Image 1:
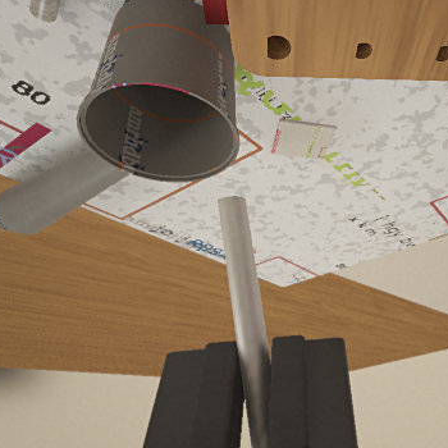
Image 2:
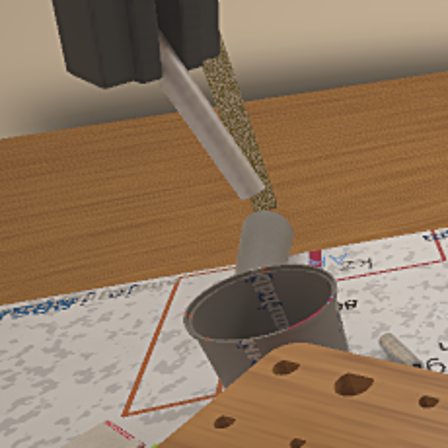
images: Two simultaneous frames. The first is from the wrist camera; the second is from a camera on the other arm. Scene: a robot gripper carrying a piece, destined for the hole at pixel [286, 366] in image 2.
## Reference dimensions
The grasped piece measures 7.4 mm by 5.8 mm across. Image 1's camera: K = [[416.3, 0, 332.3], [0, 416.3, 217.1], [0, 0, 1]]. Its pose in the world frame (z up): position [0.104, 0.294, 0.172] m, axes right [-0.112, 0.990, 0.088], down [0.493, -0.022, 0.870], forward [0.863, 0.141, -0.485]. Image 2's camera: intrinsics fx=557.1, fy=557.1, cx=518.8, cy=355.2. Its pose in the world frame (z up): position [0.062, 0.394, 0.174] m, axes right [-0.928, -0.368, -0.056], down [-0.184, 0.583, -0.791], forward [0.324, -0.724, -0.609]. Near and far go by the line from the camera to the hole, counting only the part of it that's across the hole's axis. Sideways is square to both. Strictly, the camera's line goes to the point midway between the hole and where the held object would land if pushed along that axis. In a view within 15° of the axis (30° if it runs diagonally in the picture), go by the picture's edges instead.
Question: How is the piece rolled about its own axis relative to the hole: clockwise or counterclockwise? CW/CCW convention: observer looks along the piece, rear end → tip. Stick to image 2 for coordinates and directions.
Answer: counterclockwise
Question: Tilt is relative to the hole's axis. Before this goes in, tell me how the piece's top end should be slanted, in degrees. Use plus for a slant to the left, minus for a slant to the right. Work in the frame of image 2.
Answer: -15°
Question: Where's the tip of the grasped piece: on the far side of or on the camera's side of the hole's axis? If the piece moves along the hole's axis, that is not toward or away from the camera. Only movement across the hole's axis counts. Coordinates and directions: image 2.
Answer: far side
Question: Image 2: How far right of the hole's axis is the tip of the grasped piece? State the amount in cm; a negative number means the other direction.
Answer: 0.84
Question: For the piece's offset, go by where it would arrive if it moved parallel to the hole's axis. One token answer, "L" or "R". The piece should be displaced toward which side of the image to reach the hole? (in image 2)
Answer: L
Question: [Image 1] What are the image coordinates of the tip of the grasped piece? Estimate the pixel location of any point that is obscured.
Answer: (229, 201)
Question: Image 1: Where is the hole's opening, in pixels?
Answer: (276, 48)
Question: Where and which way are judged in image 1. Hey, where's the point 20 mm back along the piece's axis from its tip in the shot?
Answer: (241, 287)
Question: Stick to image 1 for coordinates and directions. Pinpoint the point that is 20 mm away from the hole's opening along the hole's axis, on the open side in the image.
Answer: (278, 97)
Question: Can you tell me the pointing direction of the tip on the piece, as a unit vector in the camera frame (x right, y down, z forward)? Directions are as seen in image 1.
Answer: [-0.19, -0.95, 0.23]
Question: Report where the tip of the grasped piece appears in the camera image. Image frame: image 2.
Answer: (253, 192)
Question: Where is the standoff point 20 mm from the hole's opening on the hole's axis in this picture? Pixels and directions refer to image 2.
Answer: (264, 313)
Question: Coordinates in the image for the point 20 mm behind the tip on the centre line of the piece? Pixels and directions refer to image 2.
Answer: (203, 121)
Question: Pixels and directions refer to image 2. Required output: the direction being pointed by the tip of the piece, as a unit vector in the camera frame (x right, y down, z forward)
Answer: [0.34, 0.72, 0.60]
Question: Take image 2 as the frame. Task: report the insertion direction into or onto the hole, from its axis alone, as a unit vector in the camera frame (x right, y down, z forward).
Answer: [0.06, 0.79, 0.61]
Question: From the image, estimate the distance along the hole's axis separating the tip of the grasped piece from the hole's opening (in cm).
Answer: 5.18
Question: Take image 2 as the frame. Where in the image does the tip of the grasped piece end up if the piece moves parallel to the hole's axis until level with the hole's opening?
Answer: (307, 344)
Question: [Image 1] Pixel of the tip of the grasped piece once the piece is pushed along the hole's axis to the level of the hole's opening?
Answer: (235, 50)
